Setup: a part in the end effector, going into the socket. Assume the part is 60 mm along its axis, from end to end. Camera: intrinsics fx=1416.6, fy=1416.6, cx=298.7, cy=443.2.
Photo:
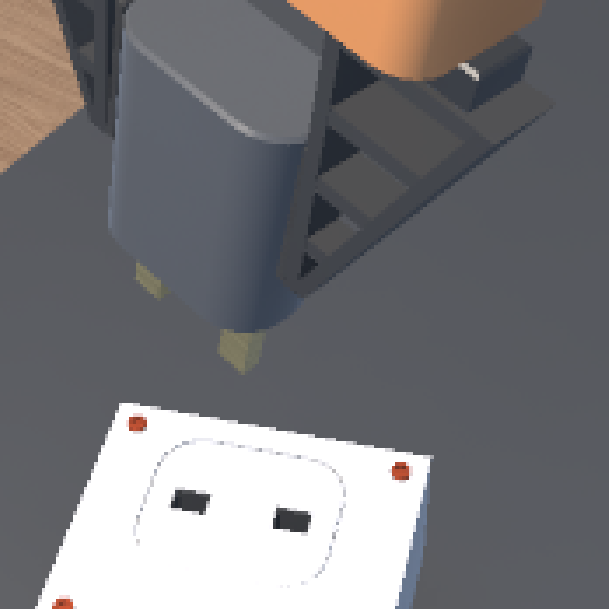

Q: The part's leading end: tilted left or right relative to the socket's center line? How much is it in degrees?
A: Left, 10.5 degrees
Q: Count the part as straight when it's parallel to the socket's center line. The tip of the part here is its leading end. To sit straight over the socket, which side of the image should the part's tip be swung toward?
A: Right
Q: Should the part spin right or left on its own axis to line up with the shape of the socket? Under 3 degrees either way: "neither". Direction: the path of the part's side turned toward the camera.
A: Right
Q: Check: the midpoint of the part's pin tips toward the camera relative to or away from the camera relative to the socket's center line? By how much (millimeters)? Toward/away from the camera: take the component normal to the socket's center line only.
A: Away, 5.2 mm
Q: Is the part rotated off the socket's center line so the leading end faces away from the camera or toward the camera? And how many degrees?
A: Away, 2.6 degrees
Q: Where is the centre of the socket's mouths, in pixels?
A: (241, 510)
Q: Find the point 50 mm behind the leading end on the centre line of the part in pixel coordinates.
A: (230, 109)
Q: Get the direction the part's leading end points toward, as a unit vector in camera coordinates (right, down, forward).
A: [-0.16, 0.58, 0.80]
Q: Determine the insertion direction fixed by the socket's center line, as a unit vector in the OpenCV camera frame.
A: [0.02, 0.61, 0.79]
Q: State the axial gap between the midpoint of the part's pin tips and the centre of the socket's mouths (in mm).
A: 53.0 mm
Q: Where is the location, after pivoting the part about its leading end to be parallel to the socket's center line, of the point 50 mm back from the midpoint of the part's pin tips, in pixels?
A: (169, 101)
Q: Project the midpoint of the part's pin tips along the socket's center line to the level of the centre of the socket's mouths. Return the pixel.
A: (216, 492)
